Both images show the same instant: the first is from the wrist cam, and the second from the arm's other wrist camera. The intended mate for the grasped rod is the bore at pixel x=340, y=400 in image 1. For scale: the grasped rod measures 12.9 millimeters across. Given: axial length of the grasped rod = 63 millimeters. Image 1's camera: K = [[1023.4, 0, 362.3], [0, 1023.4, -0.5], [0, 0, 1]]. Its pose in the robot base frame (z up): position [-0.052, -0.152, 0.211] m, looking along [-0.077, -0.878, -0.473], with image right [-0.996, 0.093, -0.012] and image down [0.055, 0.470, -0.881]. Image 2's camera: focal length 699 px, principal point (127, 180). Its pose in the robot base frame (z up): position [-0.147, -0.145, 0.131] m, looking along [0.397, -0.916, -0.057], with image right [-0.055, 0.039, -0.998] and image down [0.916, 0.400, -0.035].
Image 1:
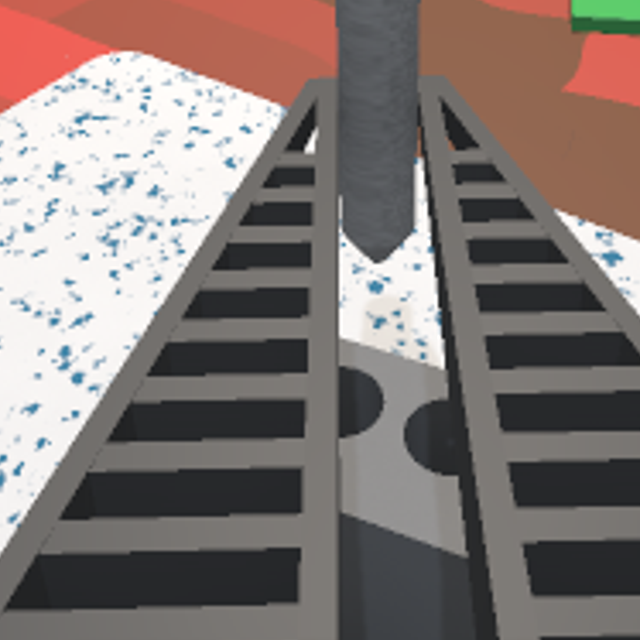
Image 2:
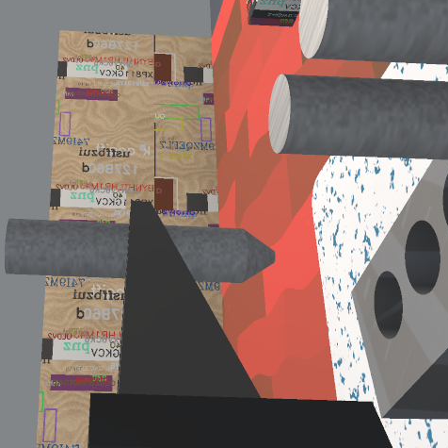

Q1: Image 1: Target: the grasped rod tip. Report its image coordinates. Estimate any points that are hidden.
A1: (377, 257)
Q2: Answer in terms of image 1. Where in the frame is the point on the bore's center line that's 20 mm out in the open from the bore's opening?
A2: (338, 319)
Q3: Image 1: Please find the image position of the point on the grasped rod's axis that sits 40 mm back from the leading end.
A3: (377, 62)
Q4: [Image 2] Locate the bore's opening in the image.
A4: (387, 304)
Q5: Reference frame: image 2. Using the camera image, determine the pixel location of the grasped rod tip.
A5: (273, 257)
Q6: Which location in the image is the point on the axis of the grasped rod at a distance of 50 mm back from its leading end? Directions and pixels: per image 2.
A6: (63, 248)
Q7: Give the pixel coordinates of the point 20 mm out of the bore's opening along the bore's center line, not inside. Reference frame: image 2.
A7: (303, 302)
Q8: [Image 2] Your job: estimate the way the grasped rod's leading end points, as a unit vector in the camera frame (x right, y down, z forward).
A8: [1.00, 0.05, 0.05]
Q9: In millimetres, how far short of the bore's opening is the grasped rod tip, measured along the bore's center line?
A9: 26.4 mm
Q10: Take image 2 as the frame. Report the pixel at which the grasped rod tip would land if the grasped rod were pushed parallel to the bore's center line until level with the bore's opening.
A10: (382, 260)
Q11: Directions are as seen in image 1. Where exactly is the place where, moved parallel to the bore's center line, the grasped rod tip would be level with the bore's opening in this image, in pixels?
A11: (378, 364)
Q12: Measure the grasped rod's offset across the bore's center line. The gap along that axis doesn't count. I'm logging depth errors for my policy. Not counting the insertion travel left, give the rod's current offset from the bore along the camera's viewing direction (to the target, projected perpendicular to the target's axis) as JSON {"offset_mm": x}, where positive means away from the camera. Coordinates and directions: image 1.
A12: {"offset_mm": 8.1}
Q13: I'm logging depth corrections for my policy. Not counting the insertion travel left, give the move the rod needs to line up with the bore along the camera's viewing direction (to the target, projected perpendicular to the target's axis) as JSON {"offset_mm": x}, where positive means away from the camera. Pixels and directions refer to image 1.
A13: {"offset_mm": -8.1}
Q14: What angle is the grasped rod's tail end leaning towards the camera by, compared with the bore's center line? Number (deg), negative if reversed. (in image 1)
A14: -1
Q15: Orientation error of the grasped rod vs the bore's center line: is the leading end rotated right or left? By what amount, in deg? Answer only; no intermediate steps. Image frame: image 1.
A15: 0 deg
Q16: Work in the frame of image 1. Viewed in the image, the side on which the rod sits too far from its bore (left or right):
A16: Right
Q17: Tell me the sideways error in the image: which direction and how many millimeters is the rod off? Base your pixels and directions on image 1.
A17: Right, 7.0 mm
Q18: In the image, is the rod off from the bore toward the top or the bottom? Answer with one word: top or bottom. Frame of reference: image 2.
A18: top
